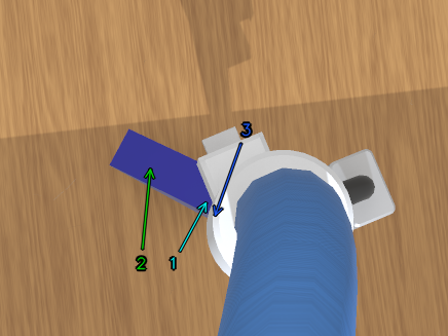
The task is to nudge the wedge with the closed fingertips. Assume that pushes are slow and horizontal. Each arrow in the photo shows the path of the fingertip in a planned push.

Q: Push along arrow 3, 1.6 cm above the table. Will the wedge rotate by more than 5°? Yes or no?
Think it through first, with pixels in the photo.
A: The push goes from (241, 143) to (215, 215).
In the photo, it goes mostly down.
The center of mass is at (182, 179).
The push's line passes right of the center of mass.
Pushing down, right of the center of mass, turns it clockwise.
Answer: Yes
